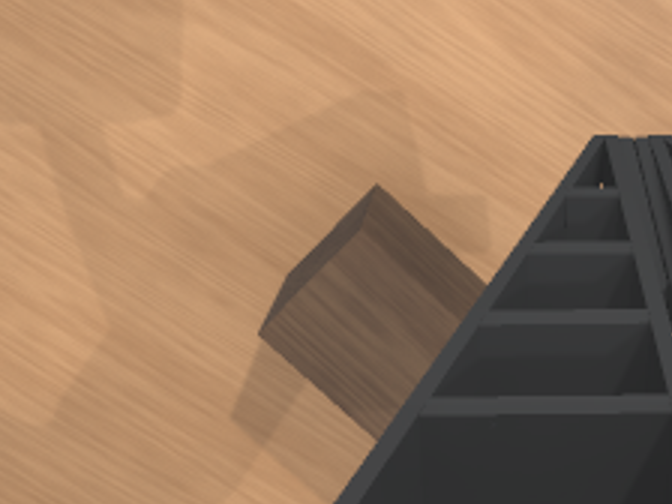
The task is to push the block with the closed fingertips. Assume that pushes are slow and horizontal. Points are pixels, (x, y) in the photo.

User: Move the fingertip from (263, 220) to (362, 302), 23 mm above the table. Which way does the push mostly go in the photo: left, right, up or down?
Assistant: right

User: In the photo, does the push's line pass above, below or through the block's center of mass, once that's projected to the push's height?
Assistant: Through it

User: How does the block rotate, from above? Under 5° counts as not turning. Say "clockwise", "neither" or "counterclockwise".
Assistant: neither
